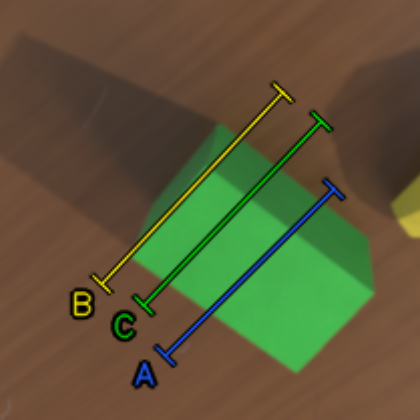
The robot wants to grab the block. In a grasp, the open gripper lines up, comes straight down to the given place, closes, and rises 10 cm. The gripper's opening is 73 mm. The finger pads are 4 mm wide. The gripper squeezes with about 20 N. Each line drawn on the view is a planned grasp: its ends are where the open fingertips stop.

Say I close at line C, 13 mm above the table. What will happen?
It's held firmly, and lifts cleanly.
